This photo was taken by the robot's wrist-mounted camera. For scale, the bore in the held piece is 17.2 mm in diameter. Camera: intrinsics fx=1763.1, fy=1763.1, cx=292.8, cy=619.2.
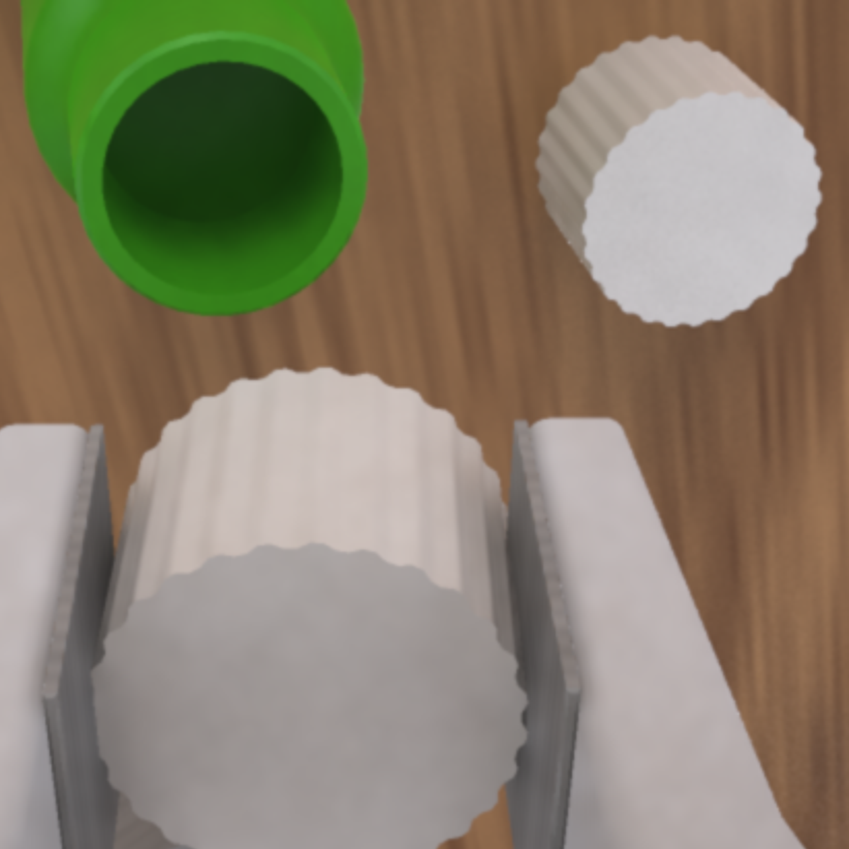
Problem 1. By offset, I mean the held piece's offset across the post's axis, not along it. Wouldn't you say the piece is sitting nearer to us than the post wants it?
No

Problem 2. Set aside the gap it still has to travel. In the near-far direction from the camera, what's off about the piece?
It's too far from the camera.

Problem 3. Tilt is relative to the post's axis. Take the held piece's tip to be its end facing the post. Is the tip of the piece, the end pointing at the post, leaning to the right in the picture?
Yes

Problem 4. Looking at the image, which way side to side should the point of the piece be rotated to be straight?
Left

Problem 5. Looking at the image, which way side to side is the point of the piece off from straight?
Right
